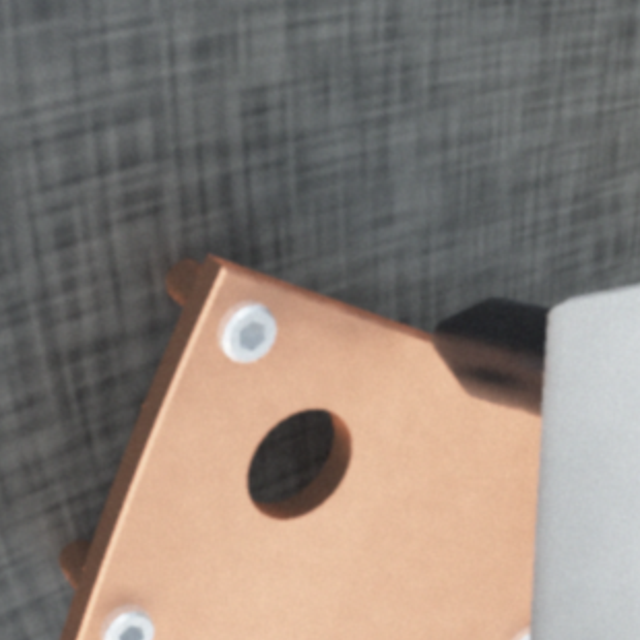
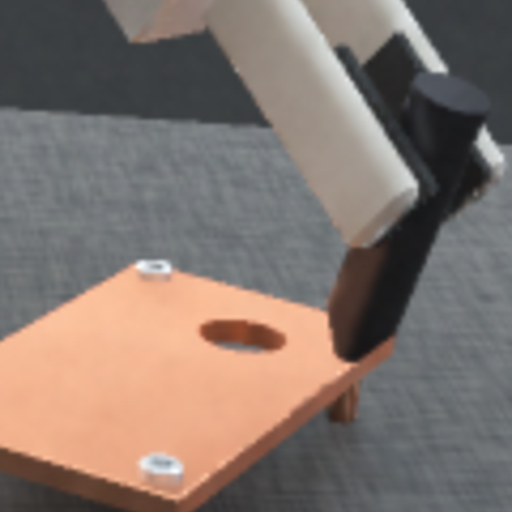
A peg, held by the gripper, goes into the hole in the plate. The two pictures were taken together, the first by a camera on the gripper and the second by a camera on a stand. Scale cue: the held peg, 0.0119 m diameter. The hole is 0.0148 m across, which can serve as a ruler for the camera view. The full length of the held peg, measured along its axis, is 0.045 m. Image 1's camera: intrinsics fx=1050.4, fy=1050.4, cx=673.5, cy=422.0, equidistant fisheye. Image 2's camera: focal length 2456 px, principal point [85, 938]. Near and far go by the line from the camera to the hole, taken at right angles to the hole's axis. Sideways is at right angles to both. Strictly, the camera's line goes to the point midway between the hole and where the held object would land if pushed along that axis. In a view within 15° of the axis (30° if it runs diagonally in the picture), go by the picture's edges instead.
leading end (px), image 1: [444, 336]
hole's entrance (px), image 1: [300, 465]
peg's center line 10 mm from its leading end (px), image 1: [509, 353]
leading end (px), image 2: [346, 356]
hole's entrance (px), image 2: [242, 335]
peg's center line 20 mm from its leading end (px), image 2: [391, 244]
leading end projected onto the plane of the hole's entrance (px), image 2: [341, 383]
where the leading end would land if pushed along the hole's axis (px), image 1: [421, 322]

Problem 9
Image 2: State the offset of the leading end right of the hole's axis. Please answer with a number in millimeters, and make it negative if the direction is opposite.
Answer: 16.9

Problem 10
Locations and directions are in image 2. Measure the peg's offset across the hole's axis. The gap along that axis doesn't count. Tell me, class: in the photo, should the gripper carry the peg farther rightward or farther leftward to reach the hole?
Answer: It should carry it farther leftward.

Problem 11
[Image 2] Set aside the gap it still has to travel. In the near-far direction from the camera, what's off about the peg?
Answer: It's too near the camera.

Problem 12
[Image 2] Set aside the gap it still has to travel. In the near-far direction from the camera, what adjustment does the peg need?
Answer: Move it farther from the camera.

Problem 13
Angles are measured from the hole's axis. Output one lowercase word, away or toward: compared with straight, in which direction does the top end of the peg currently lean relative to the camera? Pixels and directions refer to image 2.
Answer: toward

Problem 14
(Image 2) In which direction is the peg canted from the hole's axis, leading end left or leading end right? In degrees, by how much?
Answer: 11° left

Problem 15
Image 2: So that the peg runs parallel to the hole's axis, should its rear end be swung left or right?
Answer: left
